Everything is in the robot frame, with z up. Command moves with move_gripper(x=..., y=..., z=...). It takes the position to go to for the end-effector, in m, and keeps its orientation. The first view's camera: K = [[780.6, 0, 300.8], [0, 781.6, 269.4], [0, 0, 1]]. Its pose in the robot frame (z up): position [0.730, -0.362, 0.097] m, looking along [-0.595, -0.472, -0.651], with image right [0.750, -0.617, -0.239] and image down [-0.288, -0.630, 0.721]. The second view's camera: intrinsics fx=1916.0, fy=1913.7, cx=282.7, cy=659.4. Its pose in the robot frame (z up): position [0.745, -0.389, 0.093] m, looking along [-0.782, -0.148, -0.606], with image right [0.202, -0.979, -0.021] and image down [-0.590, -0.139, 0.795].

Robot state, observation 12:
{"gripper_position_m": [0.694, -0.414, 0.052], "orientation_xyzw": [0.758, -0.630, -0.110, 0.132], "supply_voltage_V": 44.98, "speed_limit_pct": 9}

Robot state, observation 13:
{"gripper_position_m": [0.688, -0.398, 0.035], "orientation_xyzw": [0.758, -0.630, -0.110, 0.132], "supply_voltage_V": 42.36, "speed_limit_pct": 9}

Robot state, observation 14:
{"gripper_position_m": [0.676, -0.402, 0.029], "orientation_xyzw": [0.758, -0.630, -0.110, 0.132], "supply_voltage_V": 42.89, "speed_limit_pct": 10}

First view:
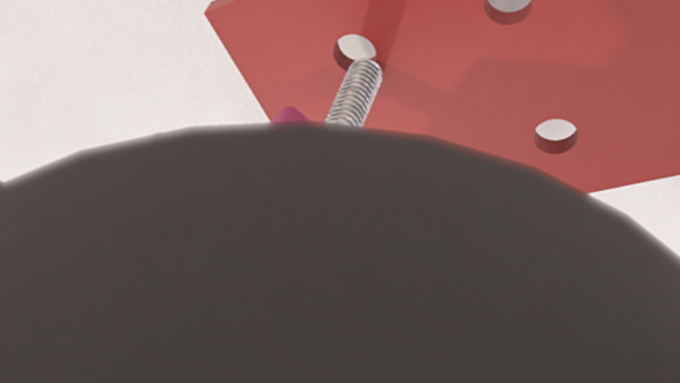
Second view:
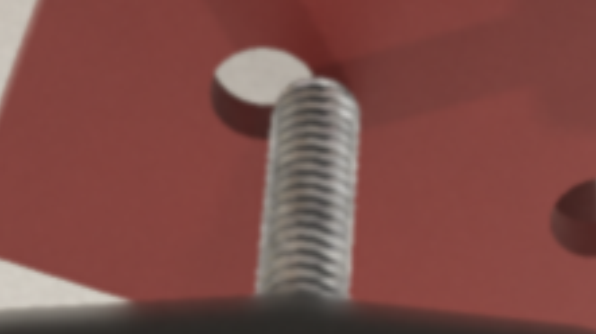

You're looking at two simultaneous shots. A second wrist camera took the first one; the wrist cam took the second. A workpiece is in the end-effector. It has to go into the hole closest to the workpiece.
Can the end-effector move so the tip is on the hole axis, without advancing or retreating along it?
move_gripper(x=0.676, y=-0.399, z=0.029)

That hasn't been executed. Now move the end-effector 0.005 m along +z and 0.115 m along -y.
move_gripper(x=0.676, y=-0.517, z=0.034)
